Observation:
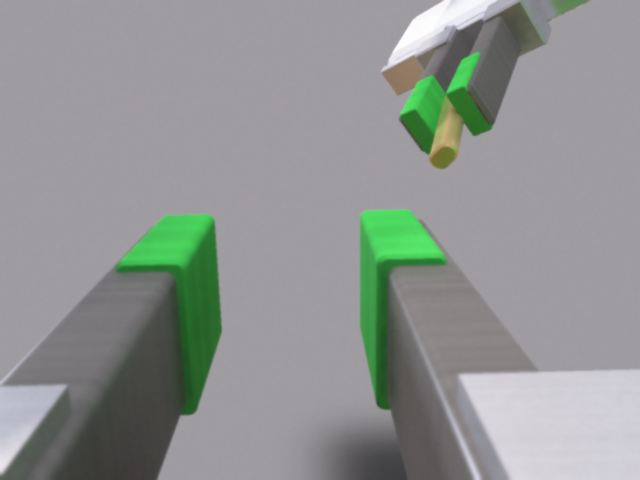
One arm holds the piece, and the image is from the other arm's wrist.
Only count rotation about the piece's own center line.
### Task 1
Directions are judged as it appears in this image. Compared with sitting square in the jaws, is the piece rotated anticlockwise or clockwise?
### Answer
anticlockwise

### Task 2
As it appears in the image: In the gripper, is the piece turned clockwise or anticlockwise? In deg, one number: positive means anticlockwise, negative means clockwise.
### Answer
20.7

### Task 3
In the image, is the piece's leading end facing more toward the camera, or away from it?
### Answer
toward

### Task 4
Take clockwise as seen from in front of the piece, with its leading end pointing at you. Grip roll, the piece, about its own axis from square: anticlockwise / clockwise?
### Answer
anticlockwise

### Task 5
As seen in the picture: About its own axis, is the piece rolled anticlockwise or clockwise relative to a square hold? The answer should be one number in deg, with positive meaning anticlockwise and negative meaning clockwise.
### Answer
20.7
